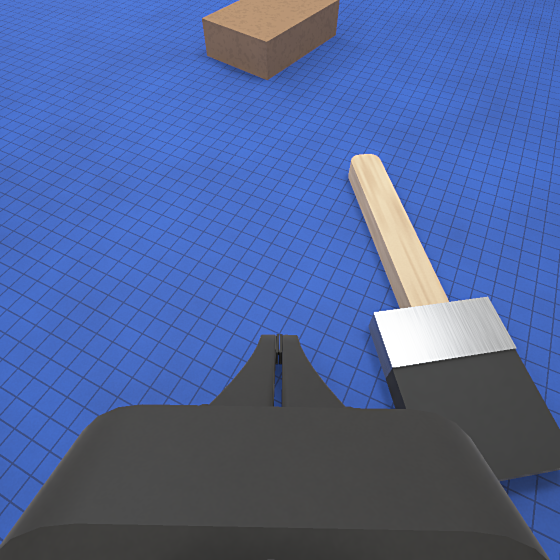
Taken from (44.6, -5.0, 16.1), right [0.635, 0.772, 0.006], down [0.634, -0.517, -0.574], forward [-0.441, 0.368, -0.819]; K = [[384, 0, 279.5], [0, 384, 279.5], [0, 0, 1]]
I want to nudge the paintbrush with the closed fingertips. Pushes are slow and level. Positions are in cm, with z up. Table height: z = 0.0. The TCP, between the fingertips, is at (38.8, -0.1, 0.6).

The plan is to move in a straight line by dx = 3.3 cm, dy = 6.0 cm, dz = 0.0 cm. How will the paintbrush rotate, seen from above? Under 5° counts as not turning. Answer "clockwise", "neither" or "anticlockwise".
neither
